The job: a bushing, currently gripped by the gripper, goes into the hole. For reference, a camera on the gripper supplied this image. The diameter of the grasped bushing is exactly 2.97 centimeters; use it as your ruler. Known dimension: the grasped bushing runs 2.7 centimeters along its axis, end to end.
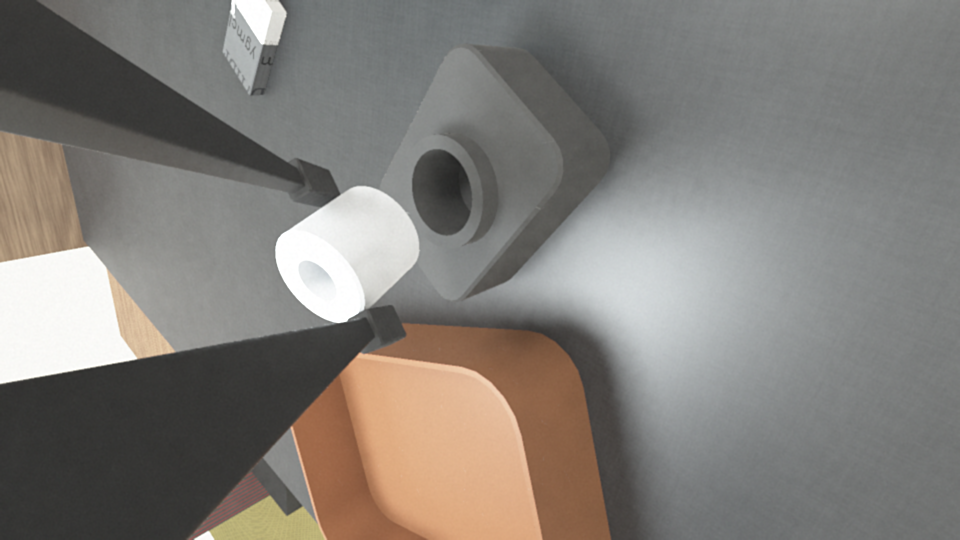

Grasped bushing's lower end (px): (377, 231)
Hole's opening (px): (440, 193)
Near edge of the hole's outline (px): (470, 185)
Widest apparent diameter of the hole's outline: 88 px
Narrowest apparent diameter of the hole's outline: 59 px
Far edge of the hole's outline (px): (413, 199)
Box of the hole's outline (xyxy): [411, 149, 472, 235]
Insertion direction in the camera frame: [0.67, -0.25, 0.70]
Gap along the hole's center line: 30 mm
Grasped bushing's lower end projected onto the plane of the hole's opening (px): (449, 213)
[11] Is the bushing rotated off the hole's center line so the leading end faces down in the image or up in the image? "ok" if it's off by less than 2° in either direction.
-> Up
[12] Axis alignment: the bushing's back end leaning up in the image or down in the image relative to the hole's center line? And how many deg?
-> 19.3° down
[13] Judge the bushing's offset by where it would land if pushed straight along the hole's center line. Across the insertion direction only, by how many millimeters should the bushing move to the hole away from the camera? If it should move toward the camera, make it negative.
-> +2 mm
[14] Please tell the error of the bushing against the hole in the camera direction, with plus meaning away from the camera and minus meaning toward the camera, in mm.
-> -2 mm
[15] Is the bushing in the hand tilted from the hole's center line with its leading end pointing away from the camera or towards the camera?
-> Away
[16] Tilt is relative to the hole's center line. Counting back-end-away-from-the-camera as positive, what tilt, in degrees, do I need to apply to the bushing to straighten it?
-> 7.8 degrees
